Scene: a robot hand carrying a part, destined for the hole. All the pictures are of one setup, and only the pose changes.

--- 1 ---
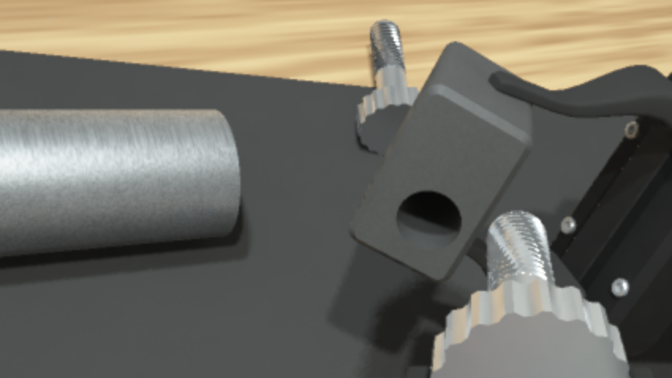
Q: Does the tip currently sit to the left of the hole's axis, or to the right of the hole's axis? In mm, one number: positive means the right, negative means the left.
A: 17.8
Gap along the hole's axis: 7.9 mm

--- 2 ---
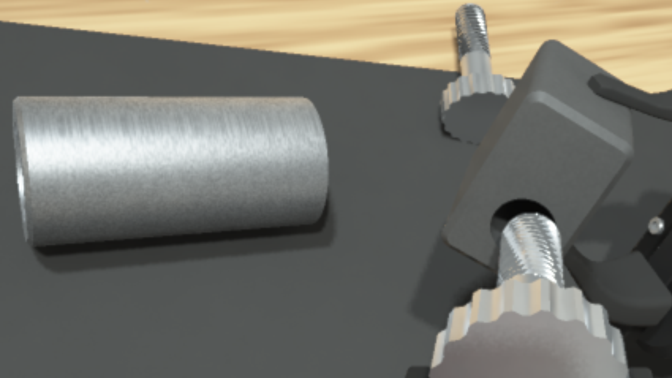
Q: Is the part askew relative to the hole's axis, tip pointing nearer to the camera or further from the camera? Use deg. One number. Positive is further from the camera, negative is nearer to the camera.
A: 3
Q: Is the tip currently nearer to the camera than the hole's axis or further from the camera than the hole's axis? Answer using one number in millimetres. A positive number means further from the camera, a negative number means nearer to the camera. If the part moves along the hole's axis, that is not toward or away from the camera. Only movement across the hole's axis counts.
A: 0.4
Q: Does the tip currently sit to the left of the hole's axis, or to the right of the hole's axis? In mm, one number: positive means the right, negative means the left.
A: 1.9
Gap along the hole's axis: 3.0 mm

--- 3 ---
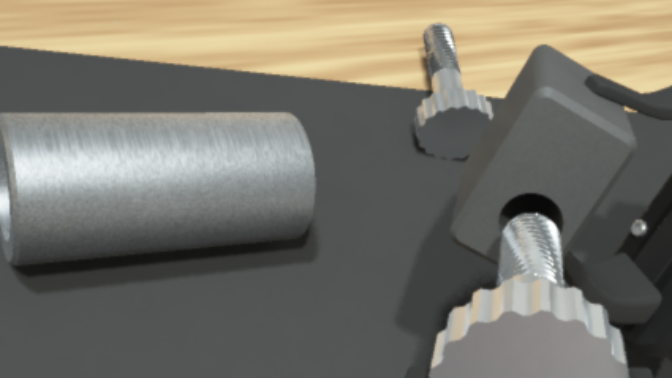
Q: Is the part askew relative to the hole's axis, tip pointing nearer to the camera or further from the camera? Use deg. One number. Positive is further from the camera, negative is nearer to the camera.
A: 0
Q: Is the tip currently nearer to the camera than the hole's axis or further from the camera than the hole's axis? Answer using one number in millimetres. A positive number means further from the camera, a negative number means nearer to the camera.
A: 0.0
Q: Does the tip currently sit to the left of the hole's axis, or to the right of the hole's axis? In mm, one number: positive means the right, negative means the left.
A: 0.0
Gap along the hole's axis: 8.0 mm

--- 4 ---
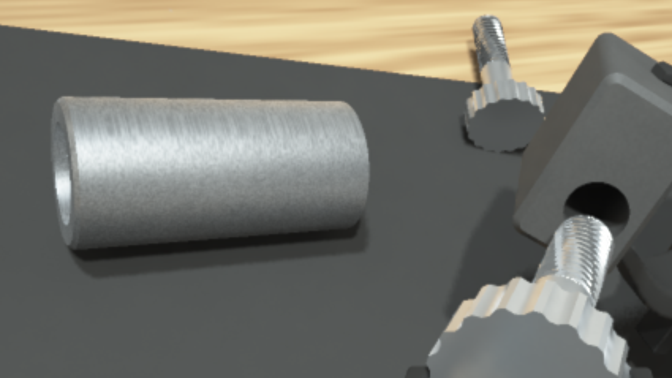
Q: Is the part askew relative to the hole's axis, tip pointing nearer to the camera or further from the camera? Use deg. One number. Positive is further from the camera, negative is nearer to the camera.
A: 1
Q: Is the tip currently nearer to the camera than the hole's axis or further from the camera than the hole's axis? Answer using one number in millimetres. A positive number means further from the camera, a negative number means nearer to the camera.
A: 3.3
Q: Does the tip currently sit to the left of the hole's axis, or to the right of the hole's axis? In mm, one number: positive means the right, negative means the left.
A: -2.7
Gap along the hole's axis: 6.4 mm

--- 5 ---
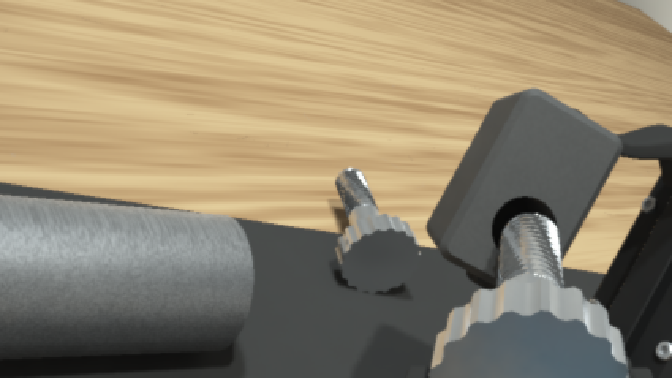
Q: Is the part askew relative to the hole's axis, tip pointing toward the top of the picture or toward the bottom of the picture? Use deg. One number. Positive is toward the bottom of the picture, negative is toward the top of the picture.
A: -18
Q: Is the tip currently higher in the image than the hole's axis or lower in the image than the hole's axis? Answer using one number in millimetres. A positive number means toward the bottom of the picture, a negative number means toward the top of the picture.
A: 1.7
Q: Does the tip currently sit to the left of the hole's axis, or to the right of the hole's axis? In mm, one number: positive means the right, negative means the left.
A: 0.6
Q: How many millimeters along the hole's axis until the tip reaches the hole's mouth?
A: Unclear when looking along the axis: roughly 0 to 18 mm. A look from the side would settle it.

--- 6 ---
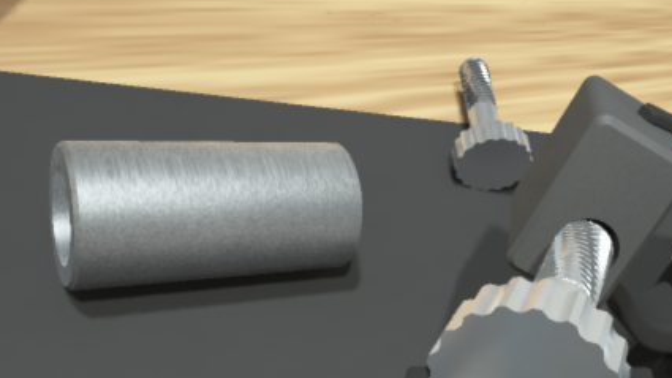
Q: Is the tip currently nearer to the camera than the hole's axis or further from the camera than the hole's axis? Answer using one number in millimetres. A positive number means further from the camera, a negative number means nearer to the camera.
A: -4.3
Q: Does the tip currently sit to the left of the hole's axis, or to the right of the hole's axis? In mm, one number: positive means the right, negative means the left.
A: -0.7
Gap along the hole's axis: 9.2 mm
